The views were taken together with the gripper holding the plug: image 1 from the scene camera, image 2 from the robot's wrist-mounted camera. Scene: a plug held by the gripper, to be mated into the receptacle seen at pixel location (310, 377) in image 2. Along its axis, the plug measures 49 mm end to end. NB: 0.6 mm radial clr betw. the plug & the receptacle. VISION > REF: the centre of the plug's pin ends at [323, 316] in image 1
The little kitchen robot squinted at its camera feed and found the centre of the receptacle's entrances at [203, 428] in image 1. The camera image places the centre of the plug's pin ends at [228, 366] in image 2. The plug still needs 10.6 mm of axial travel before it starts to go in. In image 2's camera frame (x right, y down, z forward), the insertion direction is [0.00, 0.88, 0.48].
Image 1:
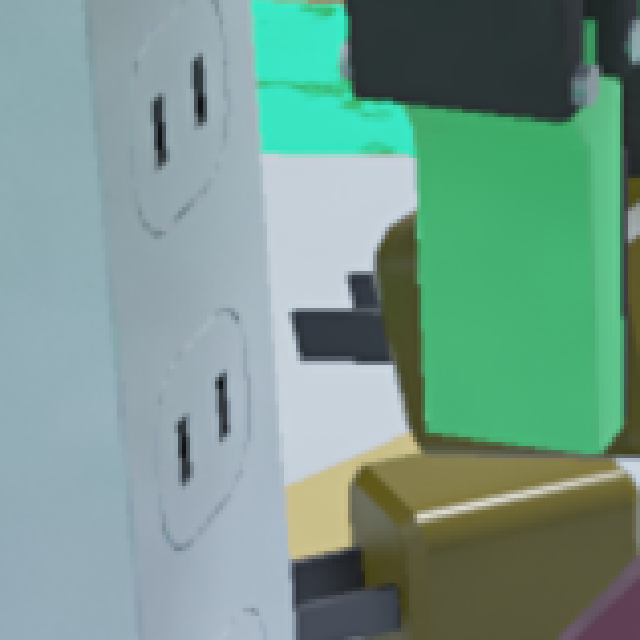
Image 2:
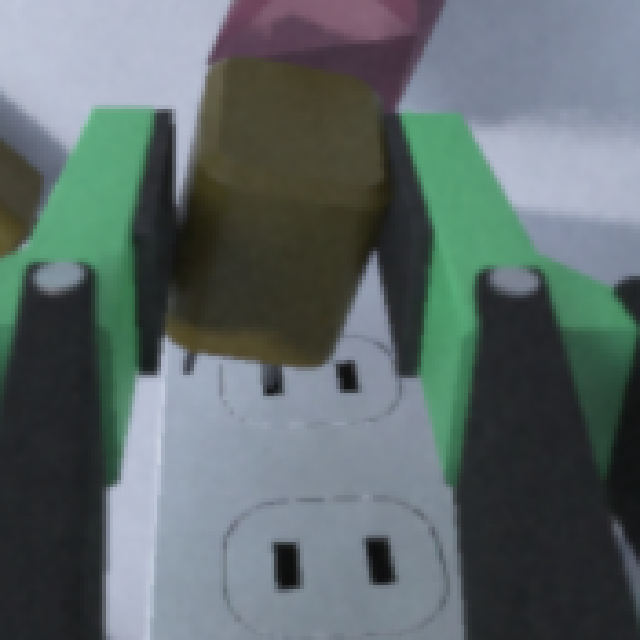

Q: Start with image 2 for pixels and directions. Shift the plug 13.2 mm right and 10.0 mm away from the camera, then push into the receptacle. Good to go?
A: Not yet. Tilt the plug's tail end 12.7° left and 10.4° away from the camera, pivoting on its tip. Roll it 2.1° counterclockwise, as seen from its tail end. Then make that move, and guide it straight in.

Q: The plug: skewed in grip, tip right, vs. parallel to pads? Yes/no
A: No
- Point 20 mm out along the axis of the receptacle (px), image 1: [366, 445]
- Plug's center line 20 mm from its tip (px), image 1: [466, 317]
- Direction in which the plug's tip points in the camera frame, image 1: [-0.89, -0.04, 0.45]
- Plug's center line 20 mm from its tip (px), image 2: [254, 276]
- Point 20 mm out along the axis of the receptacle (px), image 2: [311, 279]
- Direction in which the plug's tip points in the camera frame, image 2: [-0.23, 0.76, 0.61]
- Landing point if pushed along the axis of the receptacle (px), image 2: [230, 418]
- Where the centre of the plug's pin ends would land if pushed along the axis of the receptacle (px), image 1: [238, 308]

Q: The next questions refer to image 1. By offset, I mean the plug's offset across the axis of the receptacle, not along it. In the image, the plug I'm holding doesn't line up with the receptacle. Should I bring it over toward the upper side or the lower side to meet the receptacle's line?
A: lower

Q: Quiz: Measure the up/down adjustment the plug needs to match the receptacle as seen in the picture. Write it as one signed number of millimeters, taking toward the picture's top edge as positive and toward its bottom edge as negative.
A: -14.5 mm
